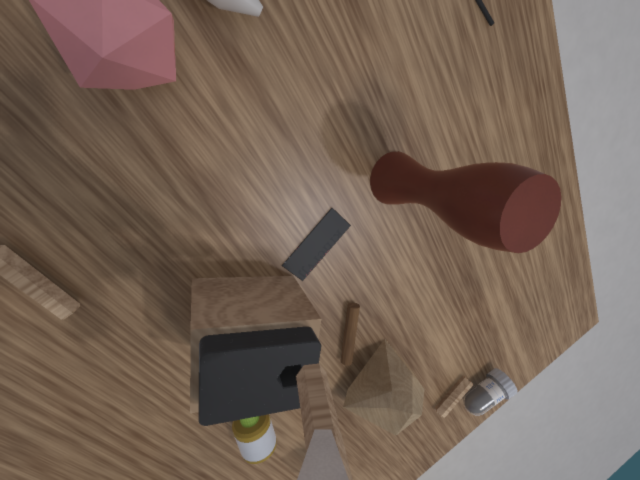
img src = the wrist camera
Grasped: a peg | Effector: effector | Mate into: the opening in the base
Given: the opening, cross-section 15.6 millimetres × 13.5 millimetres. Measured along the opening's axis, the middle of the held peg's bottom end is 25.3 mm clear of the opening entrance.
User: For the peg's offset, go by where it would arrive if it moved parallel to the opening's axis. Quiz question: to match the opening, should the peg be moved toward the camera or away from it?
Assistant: Away from it

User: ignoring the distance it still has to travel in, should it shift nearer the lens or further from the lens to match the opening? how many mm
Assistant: further from the lens, 21.5 mm

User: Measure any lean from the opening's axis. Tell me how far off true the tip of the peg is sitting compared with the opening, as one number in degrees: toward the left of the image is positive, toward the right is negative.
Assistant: -11°

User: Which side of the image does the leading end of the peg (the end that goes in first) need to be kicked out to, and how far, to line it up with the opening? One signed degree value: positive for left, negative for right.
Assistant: 11°

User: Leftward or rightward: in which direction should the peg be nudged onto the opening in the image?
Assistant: Leftward

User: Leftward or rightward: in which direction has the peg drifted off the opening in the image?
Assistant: Rightward

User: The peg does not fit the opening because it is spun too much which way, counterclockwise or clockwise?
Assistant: counterclockwise

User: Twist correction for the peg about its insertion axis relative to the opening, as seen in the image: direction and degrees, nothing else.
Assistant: clockwise 8°

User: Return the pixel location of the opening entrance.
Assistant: (291, 376)

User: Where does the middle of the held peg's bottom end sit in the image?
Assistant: (311, 372)

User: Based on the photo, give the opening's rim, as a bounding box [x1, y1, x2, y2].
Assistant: [278, 365, 305, 387]

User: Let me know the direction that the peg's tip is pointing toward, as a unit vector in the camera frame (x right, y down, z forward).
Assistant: [-0.18, -0.41, 0.89]

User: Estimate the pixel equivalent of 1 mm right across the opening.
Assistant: 1.9

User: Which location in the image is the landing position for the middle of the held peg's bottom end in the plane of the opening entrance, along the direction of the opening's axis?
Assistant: (295, 339)
